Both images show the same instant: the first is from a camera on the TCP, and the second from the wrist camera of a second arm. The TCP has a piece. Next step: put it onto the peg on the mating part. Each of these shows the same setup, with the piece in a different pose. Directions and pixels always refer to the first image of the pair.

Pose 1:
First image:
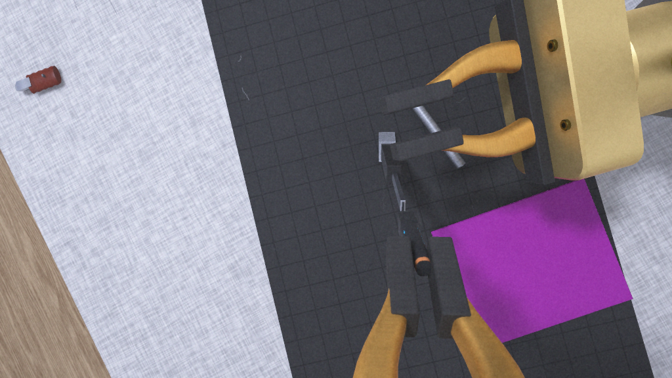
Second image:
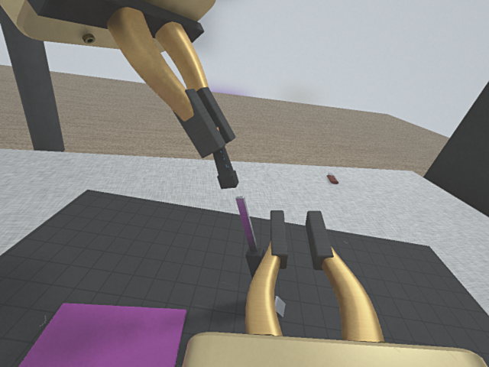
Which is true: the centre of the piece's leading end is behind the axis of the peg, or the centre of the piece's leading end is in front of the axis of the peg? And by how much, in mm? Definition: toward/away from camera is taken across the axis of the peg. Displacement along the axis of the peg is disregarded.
Behind, 4.1 mm
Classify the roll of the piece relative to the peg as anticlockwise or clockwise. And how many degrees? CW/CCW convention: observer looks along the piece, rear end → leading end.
Anticlockwise, 4°

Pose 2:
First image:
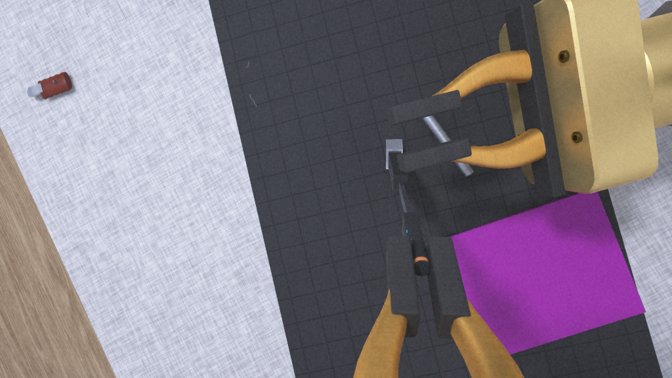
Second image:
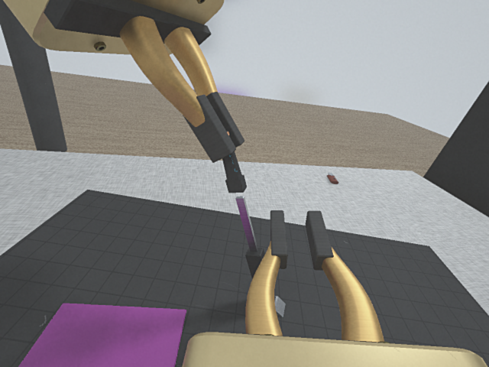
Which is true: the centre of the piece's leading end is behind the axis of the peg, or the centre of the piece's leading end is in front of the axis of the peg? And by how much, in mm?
0.0 mm
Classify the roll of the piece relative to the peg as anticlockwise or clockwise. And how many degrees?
0°
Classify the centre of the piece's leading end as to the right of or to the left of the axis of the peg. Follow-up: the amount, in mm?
0.0 mm

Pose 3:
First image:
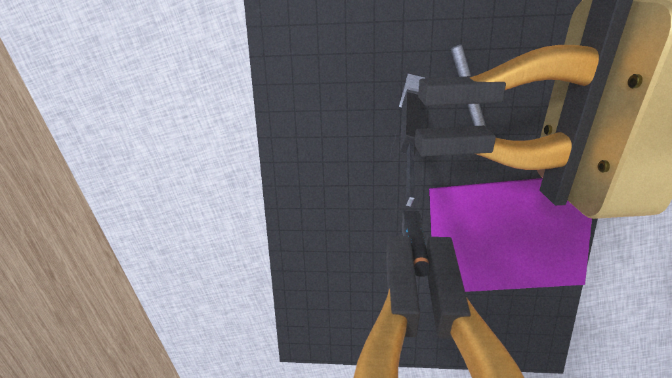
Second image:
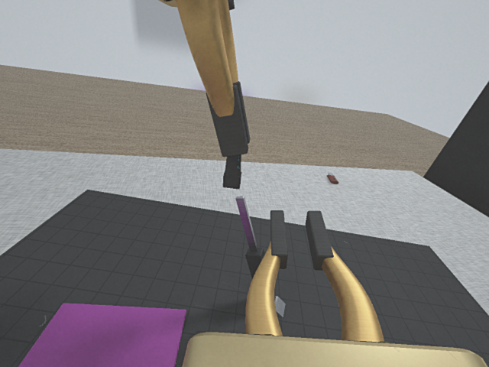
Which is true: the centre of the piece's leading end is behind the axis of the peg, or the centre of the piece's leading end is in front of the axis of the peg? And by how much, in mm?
Behind, 2.9 mm
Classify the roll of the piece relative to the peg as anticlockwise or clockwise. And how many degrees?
Anticlockwise, 14°
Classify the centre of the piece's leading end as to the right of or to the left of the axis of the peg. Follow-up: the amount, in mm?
Right, 0.2 mm
